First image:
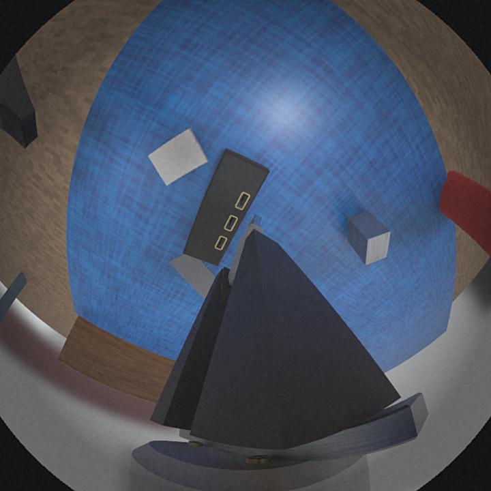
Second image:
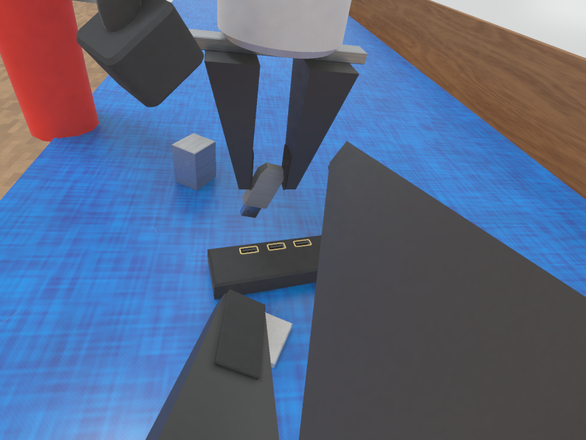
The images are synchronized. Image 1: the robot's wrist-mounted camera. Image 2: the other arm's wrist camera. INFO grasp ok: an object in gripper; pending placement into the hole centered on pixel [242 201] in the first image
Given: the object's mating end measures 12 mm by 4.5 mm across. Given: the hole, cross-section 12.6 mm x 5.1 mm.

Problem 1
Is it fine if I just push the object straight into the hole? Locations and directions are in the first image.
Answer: Not yet. Tilt the object's tail end 15 deg right and 13 deg towards the camera, pivoting on its tip. Shift the object 7 mm left and 4 mm towards the camera. Then slide it straight in.

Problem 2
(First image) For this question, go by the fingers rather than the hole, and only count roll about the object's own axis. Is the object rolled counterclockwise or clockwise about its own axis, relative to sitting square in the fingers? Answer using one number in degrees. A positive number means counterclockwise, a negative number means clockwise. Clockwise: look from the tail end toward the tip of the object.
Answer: +8
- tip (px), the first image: (254, 221)
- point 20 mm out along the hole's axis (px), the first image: (242, 211)
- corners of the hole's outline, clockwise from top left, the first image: (243, 192), (249, 195), (241, 209), (236, 206)
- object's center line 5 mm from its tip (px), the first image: (253, 226)
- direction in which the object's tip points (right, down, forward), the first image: [0.22, -0.75, 0.63]
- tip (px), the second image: (247, 214)
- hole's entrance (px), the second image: (249, 250)
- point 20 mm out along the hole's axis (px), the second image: (250, 230)
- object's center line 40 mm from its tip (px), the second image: (271, 173)
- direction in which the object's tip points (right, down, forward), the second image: [-0.47, 0.68, 0.57]
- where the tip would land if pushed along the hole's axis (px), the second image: (246, 242)
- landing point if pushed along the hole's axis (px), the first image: (252, 204)

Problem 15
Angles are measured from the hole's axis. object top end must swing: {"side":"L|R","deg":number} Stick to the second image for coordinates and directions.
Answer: {"side":"L","deg":20}

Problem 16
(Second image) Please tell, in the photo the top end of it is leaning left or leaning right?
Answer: right
